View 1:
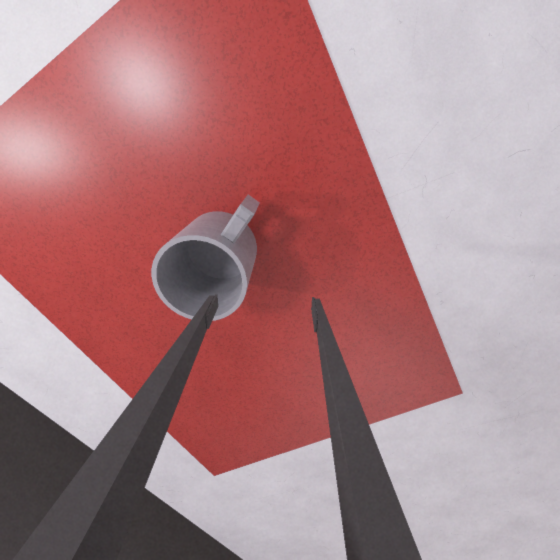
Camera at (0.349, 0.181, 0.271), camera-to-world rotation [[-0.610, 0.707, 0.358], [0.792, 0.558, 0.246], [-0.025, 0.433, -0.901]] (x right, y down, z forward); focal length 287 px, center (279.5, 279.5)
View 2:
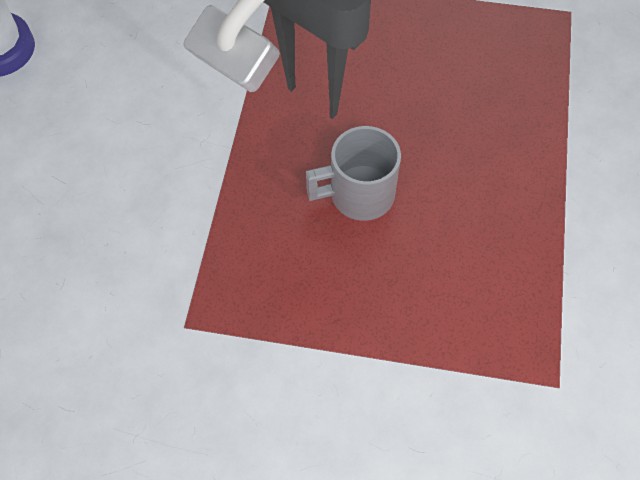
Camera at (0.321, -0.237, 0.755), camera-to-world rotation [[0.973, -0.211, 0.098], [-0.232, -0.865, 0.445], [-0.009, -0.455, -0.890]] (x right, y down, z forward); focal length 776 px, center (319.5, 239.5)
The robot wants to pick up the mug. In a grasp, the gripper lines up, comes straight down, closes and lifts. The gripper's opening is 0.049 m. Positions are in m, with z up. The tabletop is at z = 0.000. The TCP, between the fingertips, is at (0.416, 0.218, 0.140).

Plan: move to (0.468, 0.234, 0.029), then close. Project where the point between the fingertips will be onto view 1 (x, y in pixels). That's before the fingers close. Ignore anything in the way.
(253, 289)

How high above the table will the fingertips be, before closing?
0.029 m

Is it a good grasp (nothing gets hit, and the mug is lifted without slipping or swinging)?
No.
